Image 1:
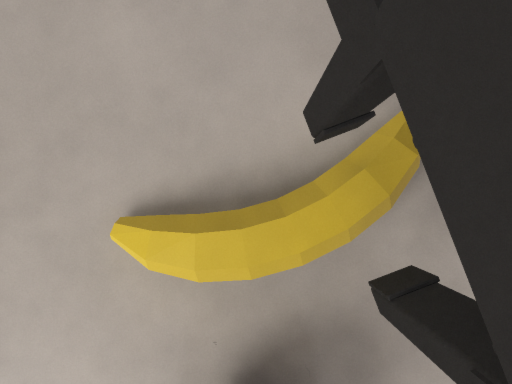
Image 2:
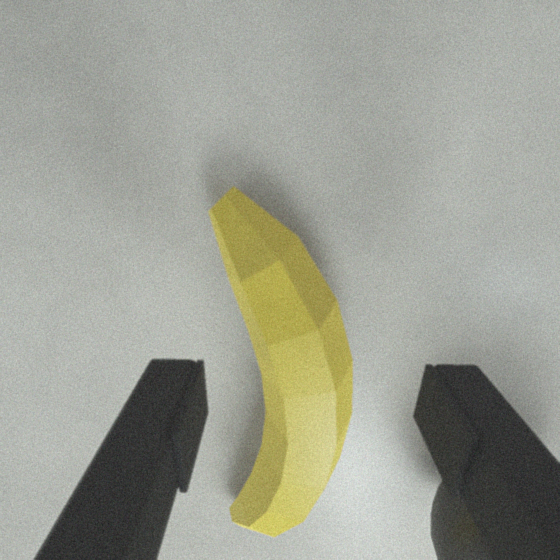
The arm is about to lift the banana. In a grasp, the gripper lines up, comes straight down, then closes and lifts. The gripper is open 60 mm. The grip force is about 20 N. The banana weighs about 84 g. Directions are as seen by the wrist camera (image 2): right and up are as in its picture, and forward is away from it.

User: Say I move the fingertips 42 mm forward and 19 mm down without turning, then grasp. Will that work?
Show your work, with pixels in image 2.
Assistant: Open fingertips: (228, 399) and (373, 402)
Their height above the table: 5 mm
Way in: clear.
The fingers overlap it by 24 mm from their tips.
Width at the pads: 33 mm
Once gripped, the pads press on it head-on.
Weight: about 84 g
Center of mass: (290, 409), 7 mm horizontally from the middle of where it's gripped
The pads can hold that.
Answer: Yes

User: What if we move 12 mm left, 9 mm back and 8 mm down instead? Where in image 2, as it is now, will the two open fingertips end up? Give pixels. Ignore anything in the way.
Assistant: (151, 429) and (384, 434)
